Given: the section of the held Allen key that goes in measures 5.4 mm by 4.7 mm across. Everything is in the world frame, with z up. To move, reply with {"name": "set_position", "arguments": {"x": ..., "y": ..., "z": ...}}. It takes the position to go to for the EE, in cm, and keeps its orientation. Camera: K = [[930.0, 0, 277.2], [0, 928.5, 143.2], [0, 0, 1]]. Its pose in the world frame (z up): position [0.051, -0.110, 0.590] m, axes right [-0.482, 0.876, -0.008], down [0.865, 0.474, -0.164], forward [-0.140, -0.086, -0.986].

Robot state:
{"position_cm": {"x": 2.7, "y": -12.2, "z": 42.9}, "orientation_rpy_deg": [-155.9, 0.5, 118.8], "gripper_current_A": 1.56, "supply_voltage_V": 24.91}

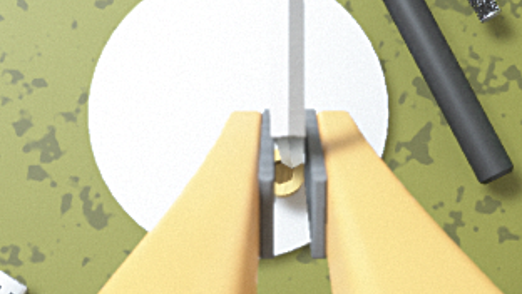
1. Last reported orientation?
[-155.9, 0.5, 118.8]
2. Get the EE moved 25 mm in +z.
{"name": "set_position", "arguments": {"x": 2.7, "y": -12.2, "z": 45.4}}
